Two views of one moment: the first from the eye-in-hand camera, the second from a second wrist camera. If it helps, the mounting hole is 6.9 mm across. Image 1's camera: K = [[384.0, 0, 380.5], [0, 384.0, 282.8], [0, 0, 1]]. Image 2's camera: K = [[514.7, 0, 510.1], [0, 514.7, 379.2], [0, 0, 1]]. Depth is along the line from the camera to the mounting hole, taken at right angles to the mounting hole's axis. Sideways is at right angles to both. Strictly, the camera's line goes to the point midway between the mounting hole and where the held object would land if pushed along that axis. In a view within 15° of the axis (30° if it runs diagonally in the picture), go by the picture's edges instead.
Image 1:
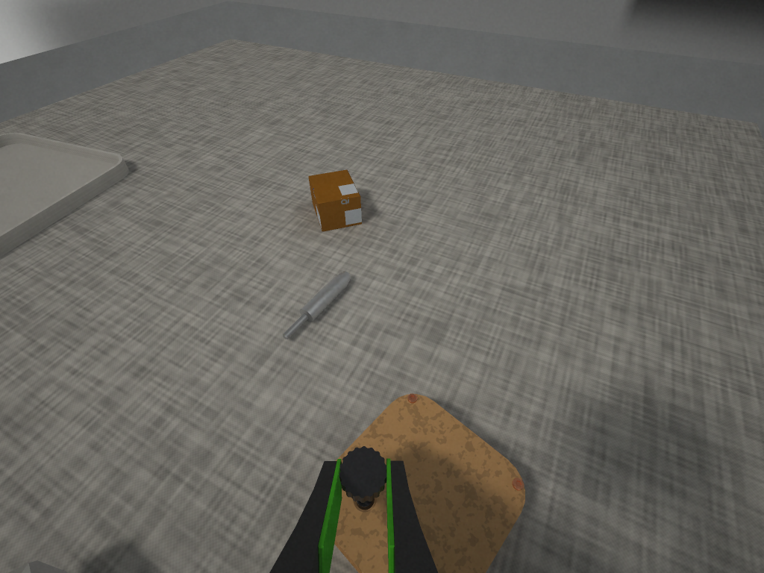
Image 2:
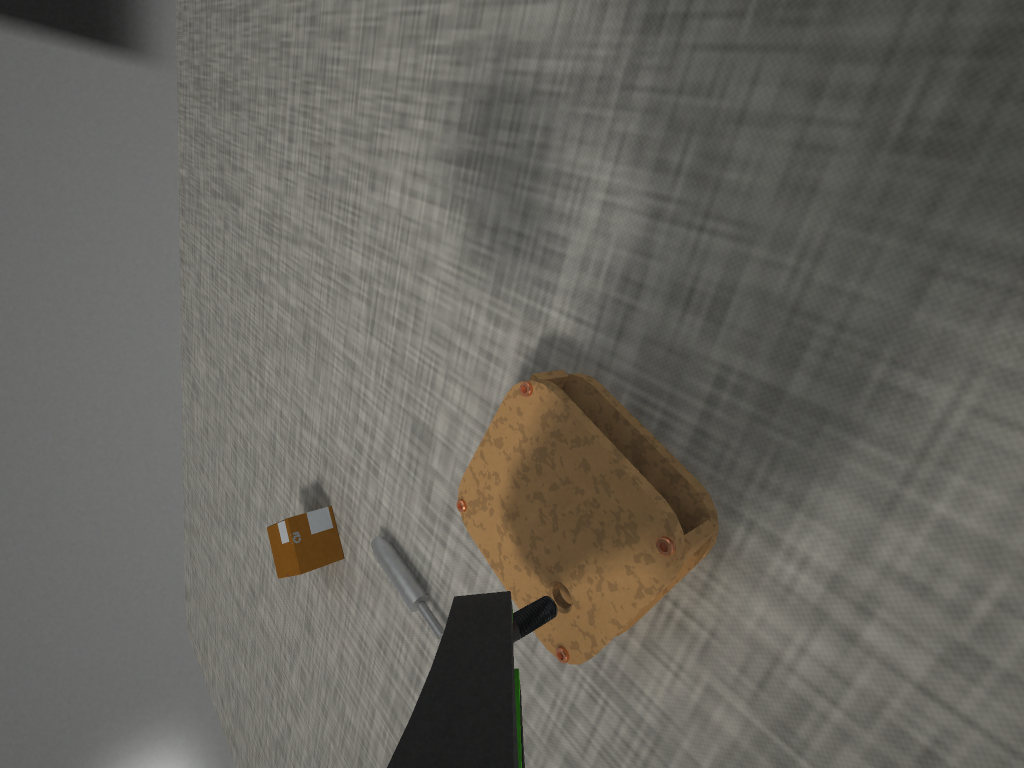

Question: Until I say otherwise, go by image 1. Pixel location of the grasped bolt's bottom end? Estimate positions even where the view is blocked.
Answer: (364, 497)
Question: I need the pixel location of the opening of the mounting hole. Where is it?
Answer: (365, 498)
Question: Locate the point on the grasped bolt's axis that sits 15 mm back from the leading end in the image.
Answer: (363, 485)
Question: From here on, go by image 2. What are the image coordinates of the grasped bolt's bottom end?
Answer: (549, 606)
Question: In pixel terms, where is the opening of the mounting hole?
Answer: (559, 597)
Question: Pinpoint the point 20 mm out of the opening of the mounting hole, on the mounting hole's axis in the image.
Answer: (506, 629)
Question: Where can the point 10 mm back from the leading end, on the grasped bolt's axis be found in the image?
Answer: (522, 622)
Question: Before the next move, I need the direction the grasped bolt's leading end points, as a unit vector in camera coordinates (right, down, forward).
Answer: [0.71, -0.08, 0.70]
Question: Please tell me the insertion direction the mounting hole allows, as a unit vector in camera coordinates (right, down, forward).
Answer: [0.72, -0.10, 0.69]
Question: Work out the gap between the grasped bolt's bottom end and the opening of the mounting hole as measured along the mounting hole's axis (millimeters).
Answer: 5.4
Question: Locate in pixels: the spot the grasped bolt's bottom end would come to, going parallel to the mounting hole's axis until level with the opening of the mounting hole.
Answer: (563, 598)
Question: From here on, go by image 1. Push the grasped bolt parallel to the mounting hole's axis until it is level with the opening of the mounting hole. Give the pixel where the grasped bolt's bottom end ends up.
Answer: (364, 502)
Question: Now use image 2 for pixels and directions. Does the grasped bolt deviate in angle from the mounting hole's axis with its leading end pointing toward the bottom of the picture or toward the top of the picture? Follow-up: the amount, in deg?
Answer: 1 deg down
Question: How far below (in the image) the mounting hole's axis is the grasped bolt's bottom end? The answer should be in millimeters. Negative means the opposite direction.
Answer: 0.7
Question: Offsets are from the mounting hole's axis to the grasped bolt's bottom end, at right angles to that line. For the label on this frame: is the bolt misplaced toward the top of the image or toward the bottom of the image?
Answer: Bottom
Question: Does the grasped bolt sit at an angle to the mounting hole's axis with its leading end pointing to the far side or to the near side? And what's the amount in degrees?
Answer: 2 deg to the far side
